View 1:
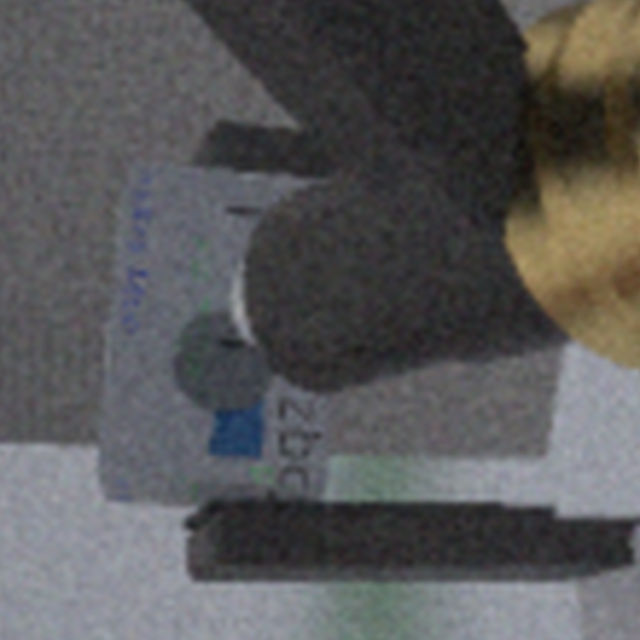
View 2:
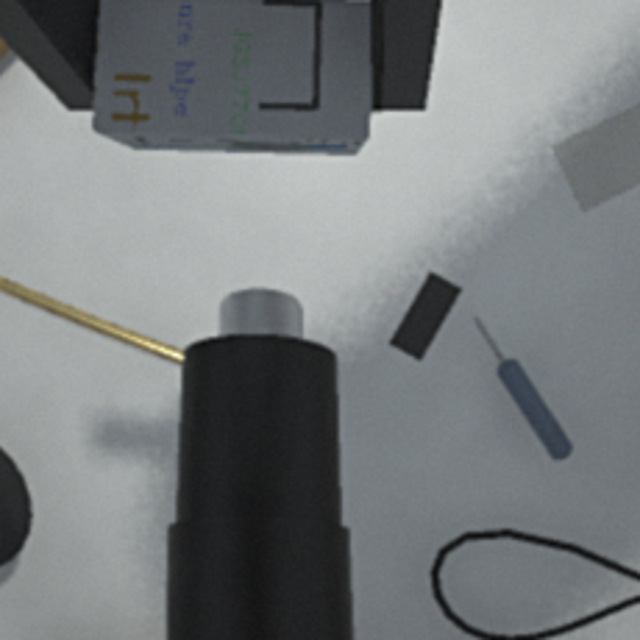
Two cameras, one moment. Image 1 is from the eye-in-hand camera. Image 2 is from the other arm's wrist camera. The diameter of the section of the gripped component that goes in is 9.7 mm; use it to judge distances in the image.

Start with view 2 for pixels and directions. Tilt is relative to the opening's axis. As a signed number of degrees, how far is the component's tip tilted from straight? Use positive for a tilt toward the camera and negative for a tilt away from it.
-30°

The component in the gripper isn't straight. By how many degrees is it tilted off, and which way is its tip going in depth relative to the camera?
30°, tip away from the camera

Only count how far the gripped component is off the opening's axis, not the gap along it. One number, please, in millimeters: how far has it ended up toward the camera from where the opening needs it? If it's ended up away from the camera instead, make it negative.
+4.0 mm

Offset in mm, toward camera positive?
4.0 mm

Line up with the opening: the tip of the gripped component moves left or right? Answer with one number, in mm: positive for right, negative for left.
0.6

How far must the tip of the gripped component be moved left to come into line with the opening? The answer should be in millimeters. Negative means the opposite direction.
-0.6

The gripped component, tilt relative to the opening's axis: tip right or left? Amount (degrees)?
0°
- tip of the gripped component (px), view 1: [276, 305]
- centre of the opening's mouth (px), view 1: [224, 361]
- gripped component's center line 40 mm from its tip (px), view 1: [586, 199]
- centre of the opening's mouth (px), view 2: [269, 146]
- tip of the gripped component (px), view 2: [261, 305]
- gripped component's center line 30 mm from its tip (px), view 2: [259, 564]
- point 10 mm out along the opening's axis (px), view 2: [267, 228]
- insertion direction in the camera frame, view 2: [0.02, -0.99, 0.12]
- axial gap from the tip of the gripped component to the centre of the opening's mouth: 18.8 mm
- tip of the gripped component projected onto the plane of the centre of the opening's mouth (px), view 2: [264, 143]
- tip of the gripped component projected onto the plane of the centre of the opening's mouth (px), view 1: [266, 361]
